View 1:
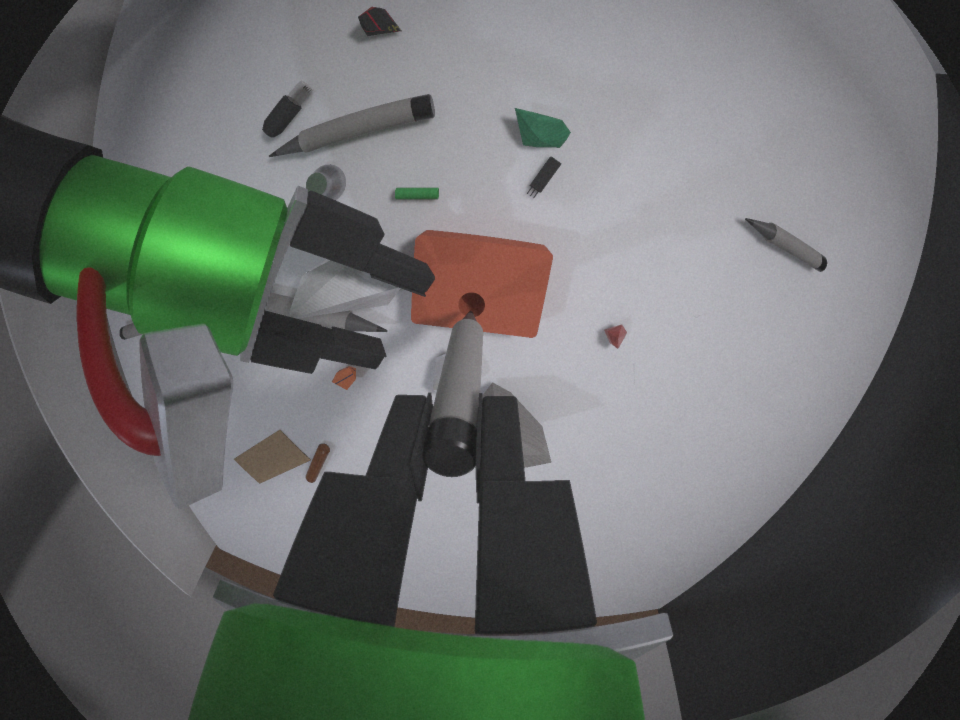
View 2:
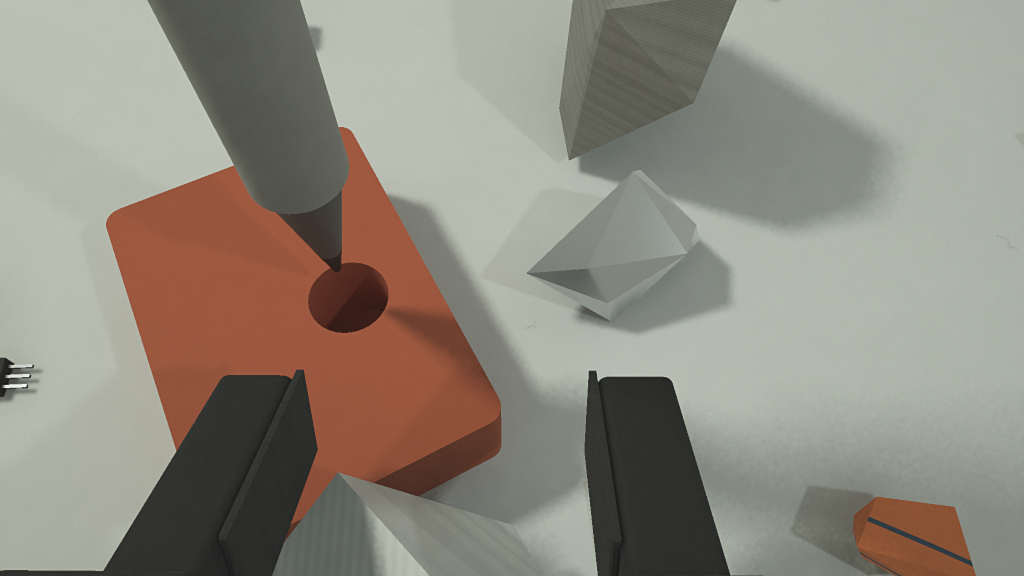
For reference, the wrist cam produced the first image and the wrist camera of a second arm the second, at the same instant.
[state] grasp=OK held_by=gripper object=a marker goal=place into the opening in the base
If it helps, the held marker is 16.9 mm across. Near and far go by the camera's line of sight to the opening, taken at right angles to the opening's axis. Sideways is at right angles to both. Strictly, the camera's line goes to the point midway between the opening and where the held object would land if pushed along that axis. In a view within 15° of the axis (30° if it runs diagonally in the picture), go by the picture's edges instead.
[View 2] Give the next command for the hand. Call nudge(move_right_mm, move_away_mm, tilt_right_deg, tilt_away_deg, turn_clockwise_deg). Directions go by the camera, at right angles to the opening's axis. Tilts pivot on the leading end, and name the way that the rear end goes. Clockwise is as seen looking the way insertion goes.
nudge(0.0, -0.1, 0, 0, 0)
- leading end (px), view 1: (470, 311)
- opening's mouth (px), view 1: (471, 305)
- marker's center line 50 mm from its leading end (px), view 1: (465, 349)
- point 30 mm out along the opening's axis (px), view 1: (468, 323)
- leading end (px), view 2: (337, 268)
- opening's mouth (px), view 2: (348, 296)
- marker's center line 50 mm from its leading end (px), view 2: (264, 90)
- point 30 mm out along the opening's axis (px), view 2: (316, 217)
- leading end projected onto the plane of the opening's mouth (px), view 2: (348, 296)
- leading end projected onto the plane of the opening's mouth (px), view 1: (471, 305)
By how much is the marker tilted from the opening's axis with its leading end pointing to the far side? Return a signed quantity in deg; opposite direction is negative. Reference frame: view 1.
0
